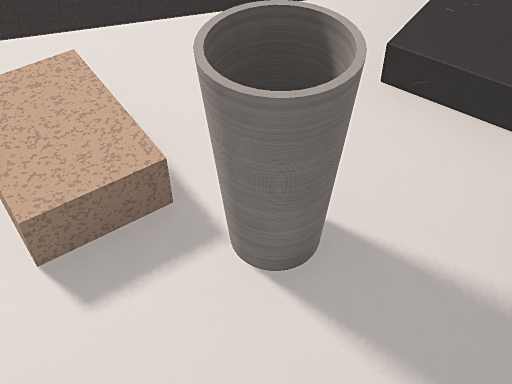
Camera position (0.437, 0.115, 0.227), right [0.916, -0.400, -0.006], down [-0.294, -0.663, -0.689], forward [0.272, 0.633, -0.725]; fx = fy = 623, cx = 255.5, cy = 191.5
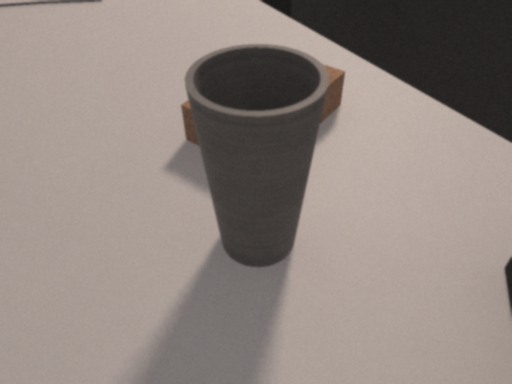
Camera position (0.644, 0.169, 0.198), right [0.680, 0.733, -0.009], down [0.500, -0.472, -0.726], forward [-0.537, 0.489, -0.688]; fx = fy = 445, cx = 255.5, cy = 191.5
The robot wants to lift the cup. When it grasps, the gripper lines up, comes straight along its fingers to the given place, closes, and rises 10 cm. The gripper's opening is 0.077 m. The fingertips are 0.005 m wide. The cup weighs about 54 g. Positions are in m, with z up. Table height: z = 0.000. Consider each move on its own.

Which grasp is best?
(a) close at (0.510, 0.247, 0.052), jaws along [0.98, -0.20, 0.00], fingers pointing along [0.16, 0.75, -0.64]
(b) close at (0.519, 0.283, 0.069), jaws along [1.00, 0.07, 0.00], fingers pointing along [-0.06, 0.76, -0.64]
(b)

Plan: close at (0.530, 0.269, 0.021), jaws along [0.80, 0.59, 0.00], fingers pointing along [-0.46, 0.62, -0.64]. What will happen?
A finger catches its edge, and pushes it aside.

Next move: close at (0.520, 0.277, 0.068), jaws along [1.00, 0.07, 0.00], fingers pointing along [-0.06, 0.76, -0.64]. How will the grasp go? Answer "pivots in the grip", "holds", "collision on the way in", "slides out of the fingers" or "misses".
holds

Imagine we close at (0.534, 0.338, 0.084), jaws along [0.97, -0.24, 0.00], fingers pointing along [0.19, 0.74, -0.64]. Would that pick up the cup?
No.

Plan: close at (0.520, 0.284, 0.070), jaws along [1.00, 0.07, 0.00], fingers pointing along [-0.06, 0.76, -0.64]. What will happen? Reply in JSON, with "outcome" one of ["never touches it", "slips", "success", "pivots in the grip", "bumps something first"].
{"outcome": "success"}

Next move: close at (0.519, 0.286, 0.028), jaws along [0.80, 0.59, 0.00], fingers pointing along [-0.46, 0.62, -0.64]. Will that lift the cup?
Yes
